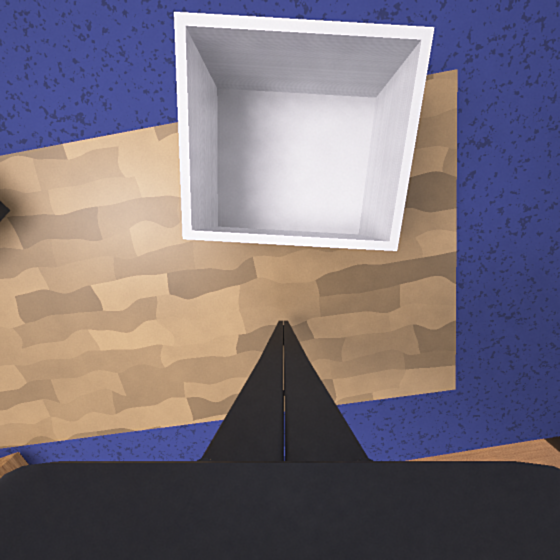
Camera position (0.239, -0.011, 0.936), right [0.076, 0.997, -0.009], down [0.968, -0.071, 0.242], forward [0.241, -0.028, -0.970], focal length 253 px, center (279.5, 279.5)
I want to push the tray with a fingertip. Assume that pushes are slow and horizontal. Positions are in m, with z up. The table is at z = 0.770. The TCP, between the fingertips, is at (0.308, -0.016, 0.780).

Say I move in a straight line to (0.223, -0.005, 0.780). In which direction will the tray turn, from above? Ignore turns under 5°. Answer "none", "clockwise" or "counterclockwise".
none

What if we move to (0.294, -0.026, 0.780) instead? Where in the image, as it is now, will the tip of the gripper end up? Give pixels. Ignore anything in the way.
(266, 305)

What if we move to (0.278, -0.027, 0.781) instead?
(261, 282)

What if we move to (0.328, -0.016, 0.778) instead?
(285, 349)

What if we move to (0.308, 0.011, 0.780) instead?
(323, 321)
